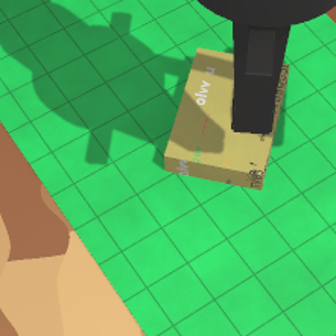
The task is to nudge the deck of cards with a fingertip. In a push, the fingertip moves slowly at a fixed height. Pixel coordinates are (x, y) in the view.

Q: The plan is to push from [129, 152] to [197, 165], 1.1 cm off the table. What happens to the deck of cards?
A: It slides, and turns counterclockwise by about 25° (seen from above).
